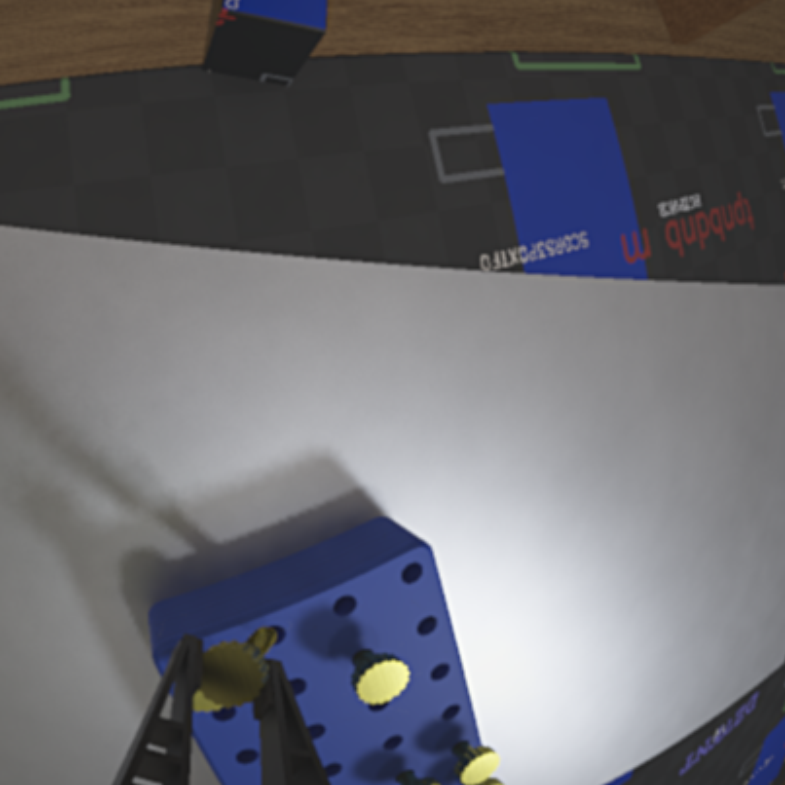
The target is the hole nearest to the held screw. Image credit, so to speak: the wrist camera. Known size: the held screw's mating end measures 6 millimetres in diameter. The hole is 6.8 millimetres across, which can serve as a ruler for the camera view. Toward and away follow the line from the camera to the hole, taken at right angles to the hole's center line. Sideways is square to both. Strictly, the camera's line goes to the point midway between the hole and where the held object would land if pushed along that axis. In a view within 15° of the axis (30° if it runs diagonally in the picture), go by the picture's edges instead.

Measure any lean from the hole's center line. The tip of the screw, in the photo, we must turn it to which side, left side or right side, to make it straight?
left

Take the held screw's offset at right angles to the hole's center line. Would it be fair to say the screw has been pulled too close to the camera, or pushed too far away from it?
pulled

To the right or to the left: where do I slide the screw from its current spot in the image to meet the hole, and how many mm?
To the right, 1.8 mm

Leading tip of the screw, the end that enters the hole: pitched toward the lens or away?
Away

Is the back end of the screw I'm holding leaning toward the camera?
Yes.

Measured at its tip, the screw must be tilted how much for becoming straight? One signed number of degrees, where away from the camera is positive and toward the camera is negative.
-25°
